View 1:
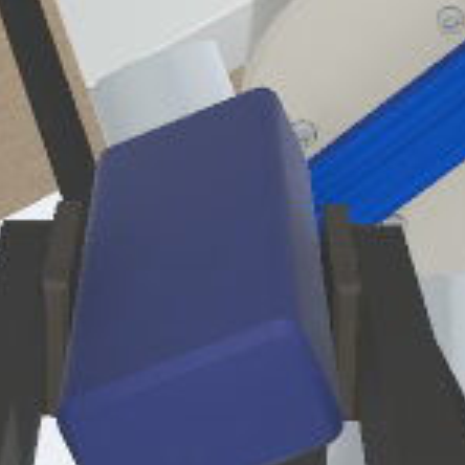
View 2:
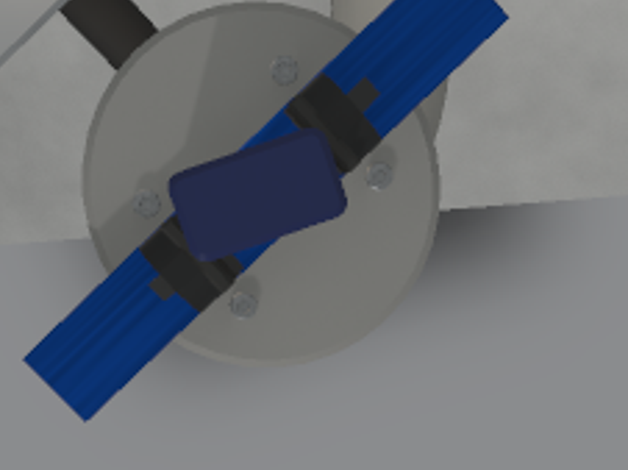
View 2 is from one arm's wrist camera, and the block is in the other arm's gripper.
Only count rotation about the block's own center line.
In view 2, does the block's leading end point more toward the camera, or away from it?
Toward
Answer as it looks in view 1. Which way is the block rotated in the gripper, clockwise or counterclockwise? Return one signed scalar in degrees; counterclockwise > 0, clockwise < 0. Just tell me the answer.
+24
